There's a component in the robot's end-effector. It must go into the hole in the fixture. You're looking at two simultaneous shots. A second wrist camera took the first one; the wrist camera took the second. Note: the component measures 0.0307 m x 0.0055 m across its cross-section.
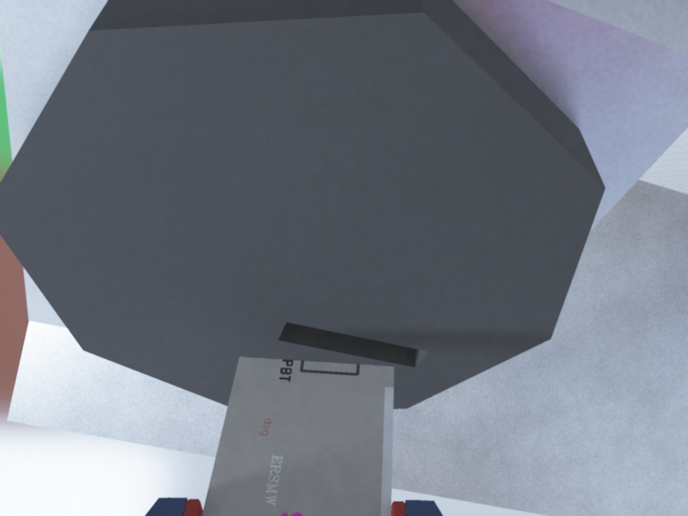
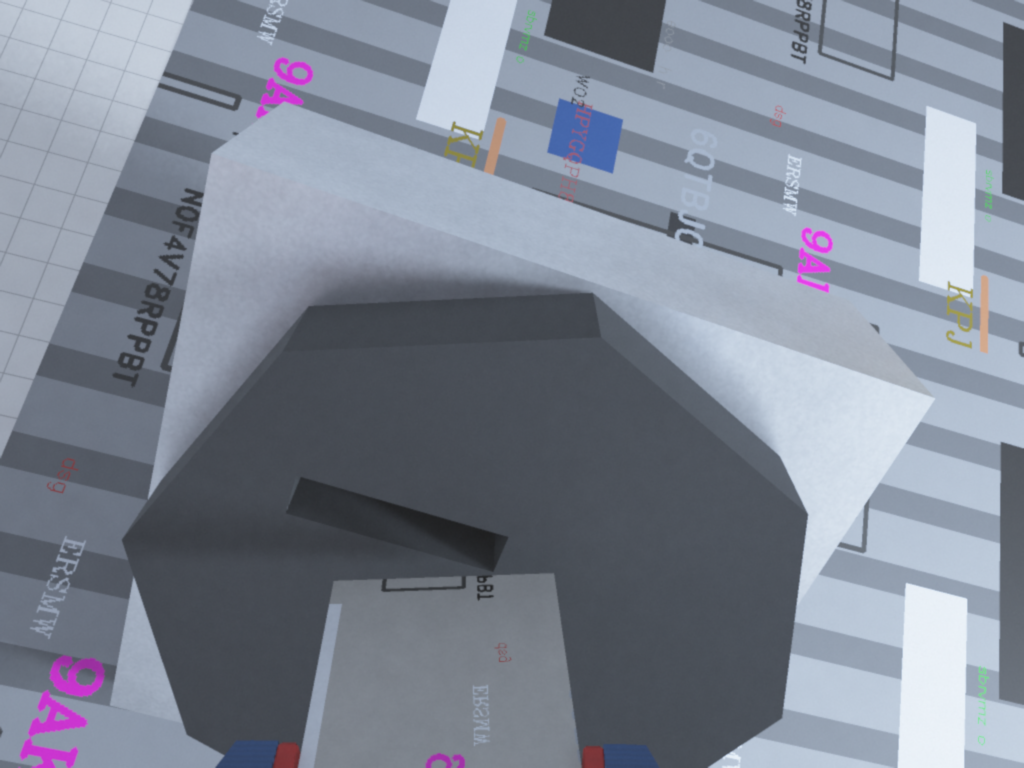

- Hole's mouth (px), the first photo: x=354, y=345
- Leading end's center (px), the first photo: x=316, y=368
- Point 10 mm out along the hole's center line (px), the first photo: x=354, y=387
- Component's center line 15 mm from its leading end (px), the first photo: x=307, y=438
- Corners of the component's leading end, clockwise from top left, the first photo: x=239, y=355, x=394, y=365, x=392, y=380, x=243, y=370
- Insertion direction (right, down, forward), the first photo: [0.01, -0.74, 0.67]
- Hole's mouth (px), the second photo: x=397, y=525
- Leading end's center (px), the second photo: x=445, y=591
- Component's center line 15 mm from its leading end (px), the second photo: x=443, y=672
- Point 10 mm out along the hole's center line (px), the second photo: x=388, y=569
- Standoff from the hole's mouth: 9 mm
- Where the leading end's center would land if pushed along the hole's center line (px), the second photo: x=450, y=552
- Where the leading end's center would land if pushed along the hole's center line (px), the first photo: x=318, y=332
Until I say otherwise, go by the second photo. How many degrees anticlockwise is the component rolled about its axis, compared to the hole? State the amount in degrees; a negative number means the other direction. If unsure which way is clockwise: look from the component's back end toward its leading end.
19.3
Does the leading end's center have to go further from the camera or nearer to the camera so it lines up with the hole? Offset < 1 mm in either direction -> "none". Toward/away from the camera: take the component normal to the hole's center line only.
Nearer
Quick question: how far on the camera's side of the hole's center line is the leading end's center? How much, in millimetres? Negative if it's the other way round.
-4
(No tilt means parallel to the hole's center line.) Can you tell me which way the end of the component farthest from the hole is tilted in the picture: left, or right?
Right
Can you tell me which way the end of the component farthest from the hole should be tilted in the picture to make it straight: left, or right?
Left
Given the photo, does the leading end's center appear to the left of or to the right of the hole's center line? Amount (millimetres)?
Right, 8 mm
